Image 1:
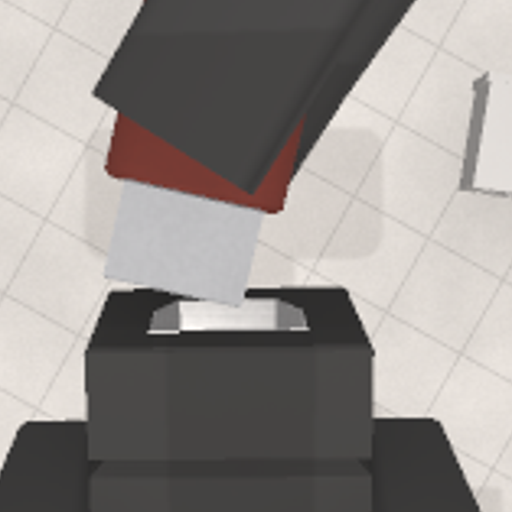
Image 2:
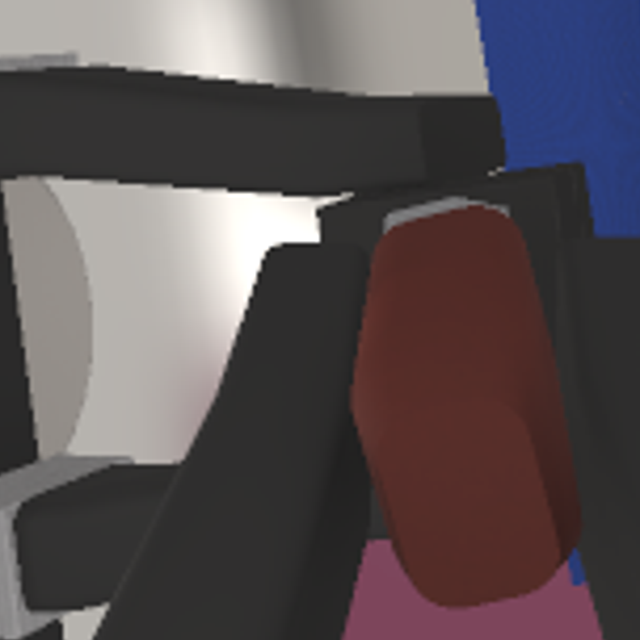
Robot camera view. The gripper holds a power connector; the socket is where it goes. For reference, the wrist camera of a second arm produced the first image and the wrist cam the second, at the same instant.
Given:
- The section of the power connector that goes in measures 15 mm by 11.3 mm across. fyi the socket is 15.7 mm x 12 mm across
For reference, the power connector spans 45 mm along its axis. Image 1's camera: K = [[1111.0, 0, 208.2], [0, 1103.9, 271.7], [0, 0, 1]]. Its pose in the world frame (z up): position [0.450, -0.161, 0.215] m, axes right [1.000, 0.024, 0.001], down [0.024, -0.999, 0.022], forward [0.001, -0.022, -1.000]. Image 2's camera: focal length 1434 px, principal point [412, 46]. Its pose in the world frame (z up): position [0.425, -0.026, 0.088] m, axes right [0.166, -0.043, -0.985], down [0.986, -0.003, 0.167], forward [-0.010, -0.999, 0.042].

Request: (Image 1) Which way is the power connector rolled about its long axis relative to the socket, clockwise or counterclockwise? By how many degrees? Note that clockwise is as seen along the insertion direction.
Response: counterclockwise, 4°

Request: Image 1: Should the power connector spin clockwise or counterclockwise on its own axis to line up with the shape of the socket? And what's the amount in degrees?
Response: clockwise, 4°

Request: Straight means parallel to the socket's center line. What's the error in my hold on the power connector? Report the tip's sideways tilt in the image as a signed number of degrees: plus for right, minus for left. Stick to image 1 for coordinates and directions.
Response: -14°

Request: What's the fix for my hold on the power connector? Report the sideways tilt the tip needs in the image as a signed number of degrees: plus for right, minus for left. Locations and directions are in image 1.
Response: 14°

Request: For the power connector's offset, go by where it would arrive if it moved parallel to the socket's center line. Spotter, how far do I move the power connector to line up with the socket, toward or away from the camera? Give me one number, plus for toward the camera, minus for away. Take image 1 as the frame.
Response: +2.8 mm

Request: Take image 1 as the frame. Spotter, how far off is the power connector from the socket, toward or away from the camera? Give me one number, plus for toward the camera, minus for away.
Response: -2.8 mm

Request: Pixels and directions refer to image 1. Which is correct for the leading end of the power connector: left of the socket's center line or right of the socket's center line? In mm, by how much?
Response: left, 6.3 mm

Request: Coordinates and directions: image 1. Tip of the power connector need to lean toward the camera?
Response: No

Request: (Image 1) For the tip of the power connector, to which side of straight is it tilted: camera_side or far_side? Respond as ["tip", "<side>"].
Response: ["tip", "camera_side"]
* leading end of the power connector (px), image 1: [169, 289]
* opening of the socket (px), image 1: [228, 314]
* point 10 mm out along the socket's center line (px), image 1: [227, 224]
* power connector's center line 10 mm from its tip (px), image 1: [190, 201]
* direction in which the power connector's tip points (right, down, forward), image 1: [-0.23, 0.97, 0.04]
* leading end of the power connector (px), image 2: [463, 270]
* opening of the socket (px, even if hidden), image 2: [452, 334]
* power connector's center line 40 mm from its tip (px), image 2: [467, 472]
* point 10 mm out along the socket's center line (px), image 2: [428, 354]
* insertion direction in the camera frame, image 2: [0.25, 0.01, 0.97]
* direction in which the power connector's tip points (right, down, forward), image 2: [0.03, -0.20, 0.98]
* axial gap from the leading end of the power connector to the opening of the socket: 2.3 mm
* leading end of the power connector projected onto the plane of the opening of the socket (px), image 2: [468, 267]
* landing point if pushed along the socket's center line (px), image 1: [170, 309]

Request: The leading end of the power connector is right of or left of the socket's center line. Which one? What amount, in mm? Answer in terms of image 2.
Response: right, 1.6 mm

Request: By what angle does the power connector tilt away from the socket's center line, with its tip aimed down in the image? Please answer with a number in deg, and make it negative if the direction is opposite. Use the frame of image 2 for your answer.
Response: -12

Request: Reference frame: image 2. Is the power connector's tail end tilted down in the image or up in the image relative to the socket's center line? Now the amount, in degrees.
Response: down, 12°
